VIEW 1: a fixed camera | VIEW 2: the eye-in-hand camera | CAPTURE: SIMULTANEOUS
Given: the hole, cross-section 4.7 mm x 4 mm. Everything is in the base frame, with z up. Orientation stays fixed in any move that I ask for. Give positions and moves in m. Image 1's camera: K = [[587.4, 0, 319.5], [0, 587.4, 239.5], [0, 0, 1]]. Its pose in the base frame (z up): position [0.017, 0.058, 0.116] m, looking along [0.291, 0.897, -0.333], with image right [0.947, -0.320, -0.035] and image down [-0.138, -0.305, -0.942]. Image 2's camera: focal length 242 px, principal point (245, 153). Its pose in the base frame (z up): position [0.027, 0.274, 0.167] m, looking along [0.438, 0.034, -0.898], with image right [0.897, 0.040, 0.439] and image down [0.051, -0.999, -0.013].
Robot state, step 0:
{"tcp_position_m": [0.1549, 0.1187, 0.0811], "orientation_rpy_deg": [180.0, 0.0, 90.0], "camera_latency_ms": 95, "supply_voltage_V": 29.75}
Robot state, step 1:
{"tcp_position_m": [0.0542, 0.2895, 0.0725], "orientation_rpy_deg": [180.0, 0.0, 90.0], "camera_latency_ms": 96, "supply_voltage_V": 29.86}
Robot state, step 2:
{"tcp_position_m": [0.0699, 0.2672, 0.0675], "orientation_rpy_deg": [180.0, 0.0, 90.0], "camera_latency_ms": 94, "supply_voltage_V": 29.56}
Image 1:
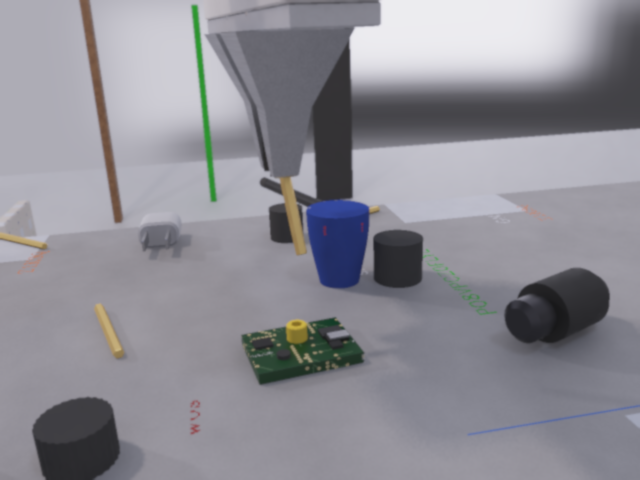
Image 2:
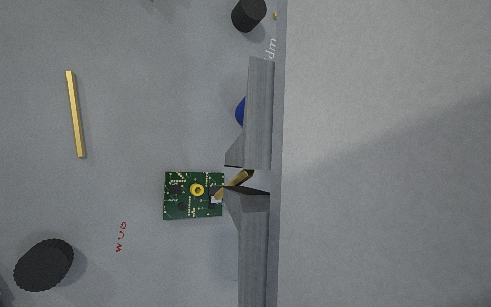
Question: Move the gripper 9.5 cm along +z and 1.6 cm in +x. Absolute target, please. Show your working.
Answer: Now at [0.0699, 0.2672, 0.0675]
Move by [0.0160, 0.0000, 0.0950]
x: 0.0699 + 0.0160 = 0.0859
y: 0.2672 + 0.0000 = 0.2672
z: 0.0675 + 0.0950 = 0.1625
Answer: [0.0859, 0.2672, 0.1625]
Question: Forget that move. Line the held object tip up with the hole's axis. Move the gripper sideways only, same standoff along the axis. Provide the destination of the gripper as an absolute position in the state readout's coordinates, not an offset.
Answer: [0.0664, 0.2672, 0.0675]
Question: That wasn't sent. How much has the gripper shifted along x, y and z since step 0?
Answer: [-0.0850, 0.1485, -0.0136]
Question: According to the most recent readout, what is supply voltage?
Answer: 29.56 V
